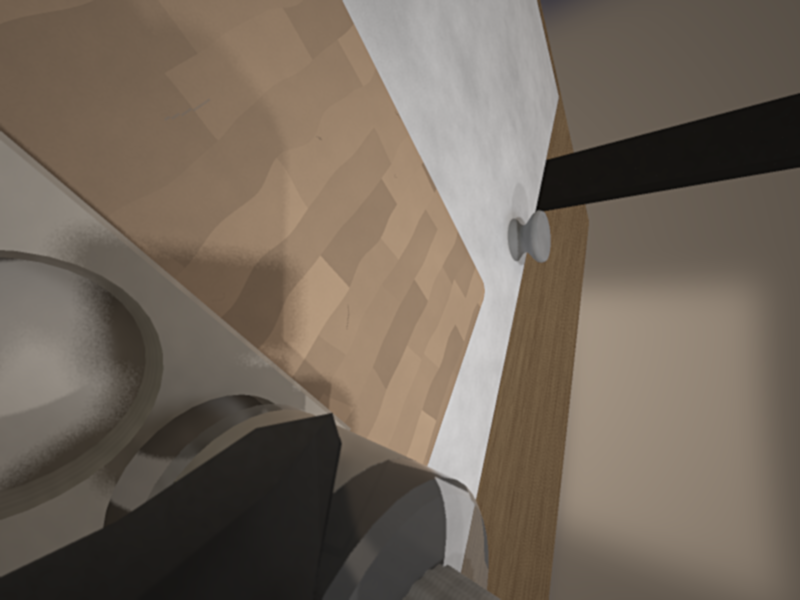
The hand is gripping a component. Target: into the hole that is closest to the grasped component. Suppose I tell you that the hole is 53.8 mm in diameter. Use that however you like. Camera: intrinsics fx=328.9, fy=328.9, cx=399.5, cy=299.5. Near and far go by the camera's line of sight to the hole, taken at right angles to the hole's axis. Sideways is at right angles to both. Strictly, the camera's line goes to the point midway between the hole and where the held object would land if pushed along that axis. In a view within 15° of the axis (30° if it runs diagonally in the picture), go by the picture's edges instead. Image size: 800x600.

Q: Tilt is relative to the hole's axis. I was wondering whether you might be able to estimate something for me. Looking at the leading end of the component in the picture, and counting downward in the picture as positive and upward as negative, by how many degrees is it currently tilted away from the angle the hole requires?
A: -4°
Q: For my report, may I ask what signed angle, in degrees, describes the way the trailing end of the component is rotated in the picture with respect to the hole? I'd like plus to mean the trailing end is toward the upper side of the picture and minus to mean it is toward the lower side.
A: -4°
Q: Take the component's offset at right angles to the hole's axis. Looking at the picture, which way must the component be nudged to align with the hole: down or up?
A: Down
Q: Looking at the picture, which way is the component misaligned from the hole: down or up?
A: Up
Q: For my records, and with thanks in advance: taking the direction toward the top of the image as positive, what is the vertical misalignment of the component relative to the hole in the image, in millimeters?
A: +1.8 mm
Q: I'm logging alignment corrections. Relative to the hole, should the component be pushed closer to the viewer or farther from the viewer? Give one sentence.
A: It should be pushed closer to the viewer.
